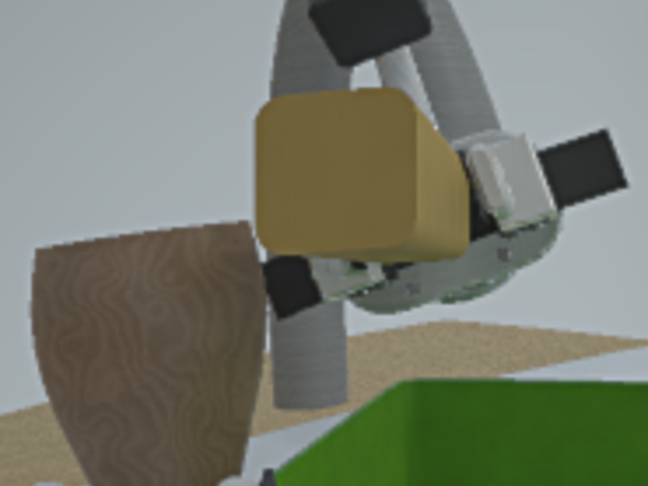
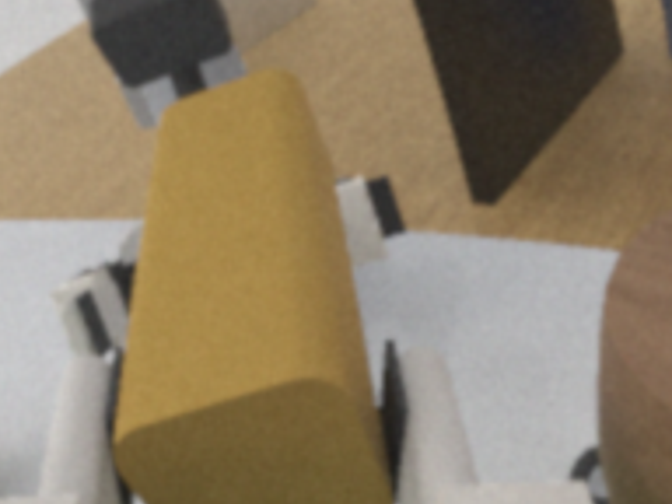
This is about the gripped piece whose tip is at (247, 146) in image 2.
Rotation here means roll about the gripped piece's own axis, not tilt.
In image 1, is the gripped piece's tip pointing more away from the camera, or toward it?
toward

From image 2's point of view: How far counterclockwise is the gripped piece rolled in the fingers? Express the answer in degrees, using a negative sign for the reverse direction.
19.8
